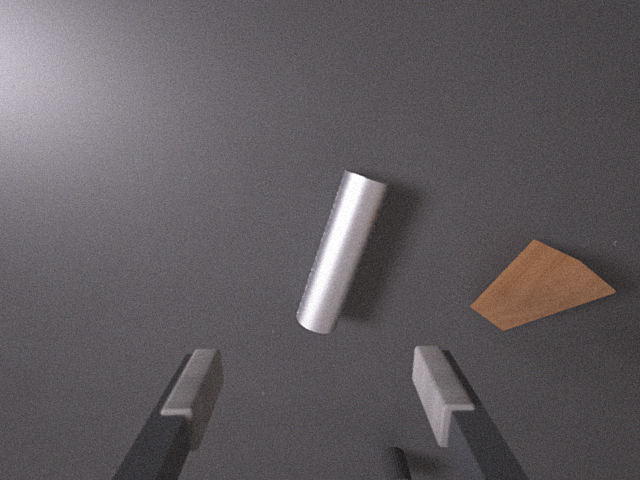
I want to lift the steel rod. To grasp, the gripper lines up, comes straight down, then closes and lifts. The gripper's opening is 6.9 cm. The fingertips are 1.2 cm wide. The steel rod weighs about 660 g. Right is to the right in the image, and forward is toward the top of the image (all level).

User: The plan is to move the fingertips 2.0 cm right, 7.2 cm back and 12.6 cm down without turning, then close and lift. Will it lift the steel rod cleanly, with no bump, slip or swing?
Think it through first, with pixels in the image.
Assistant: Open fingertips: (297, 339) and (386, 338)
Their height above the table: 1.1 cm
Way in: clear.
Between the pads: nothing. They close 0.8 cm to the side of it.
Answer: No.
